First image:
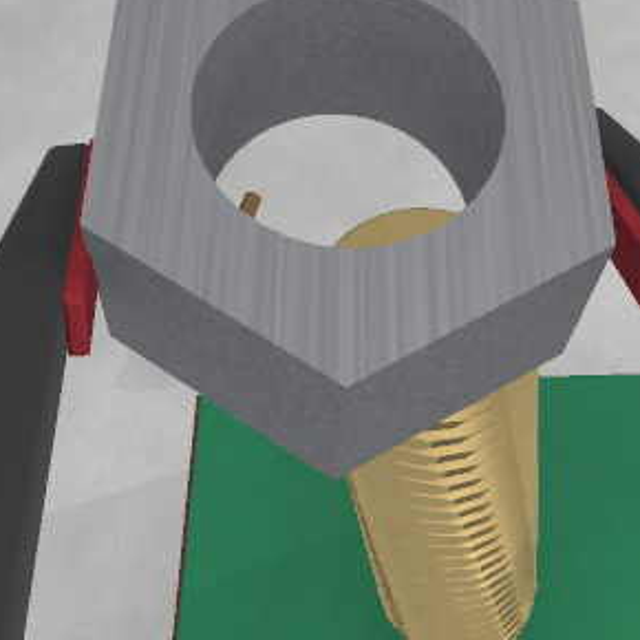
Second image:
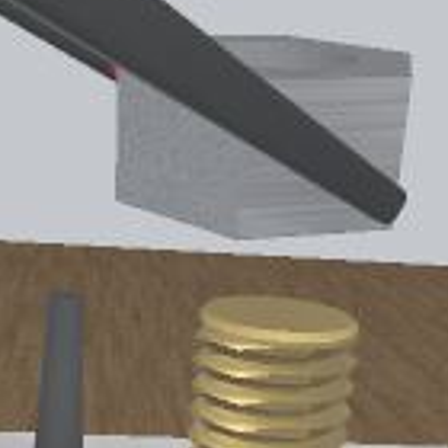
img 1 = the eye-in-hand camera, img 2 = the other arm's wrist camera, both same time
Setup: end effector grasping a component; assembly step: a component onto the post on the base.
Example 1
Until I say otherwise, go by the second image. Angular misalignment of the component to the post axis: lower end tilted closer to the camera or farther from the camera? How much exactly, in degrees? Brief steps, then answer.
If it were straight, the component would be seen about 84° from end-on
It's seen about 74° from end-on
Its top leans 84 - 74 = 10° closer to the camera, so its lower end points farther from the camera
=> farther, 10°

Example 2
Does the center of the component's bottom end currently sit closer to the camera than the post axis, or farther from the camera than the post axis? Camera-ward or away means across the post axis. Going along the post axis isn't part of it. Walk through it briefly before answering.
The second image: lower end at [261, 193], post at [278, 312]
The first image: lower end at [336, 227], post at [418, 300]
Let g be the gap along the axis, d the offset away from the second image's camera, and s the offset to the right in the second image
s ≈ -4.2 mm
In the second image it looks 17.3 mm out along the axis: 0.97 g + 0.23 d = 17.3
In the first image it looks -6.5 mm across the axis (right is positive): -0.87 d + 0.49 s = -6.5
Solving: g = 16.6 mm, d = 5.1 mm
=> farther
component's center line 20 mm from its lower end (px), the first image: [347, 106]
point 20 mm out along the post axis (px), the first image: [403, 187]
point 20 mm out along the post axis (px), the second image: [291, 176]
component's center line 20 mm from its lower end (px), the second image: [271, 56]
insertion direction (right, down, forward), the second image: [-0.07, 0.98, 0.19]
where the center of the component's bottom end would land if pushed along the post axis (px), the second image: [251, 302]
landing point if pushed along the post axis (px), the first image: [356, 317]

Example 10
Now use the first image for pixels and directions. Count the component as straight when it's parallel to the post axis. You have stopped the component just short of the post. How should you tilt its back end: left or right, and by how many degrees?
Left, 8°
